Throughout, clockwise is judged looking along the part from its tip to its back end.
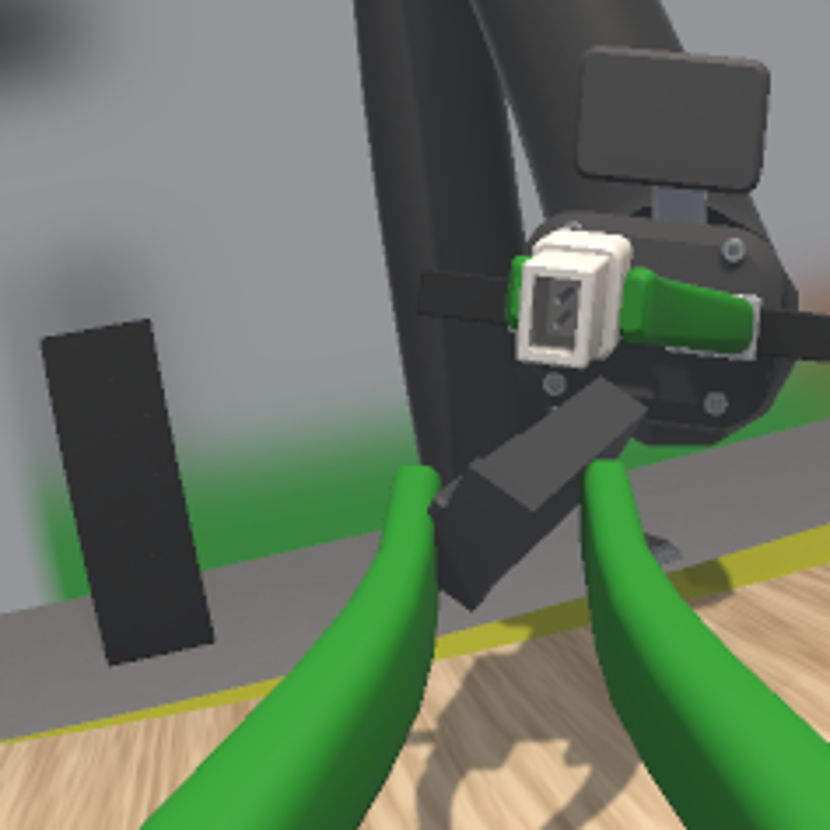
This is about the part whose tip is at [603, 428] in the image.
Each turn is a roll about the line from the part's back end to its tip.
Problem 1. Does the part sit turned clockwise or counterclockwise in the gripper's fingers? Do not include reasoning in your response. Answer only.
counterclockwise
